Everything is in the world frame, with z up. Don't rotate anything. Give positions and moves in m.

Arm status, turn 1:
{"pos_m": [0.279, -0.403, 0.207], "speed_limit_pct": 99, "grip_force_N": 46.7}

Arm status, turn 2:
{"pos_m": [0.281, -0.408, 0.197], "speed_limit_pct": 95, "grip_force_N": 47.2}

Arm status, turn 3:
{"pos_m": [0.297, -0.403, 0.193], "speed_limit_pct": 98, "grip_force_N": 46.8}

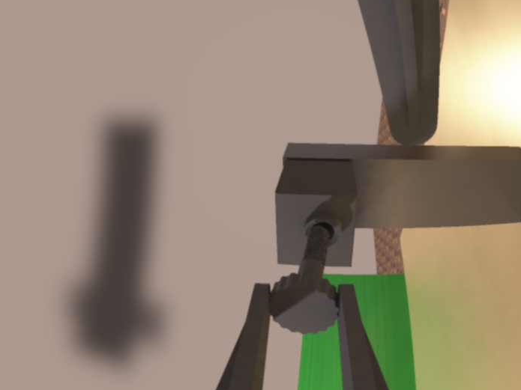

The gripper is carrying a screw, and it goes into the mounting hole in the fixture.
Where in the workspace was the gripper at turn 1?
[0.279, -0.403, 0.207]

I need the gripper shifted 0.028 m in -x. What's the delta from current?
[-0.028, 0.000, 0.000]
